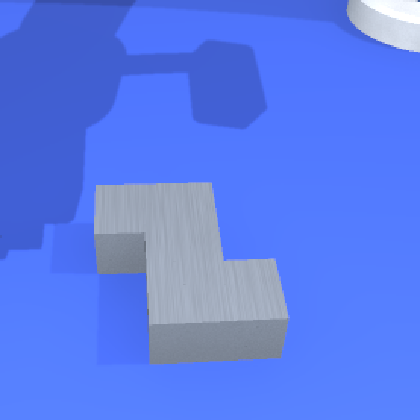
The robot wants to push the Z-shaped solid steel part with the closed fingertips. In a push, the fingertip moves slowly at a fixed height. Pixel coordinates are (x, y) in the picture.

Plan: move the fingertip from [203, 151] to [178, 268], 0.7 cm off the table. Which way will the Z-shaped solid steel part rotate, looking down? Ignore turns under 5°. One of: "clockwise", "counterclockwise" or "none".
none
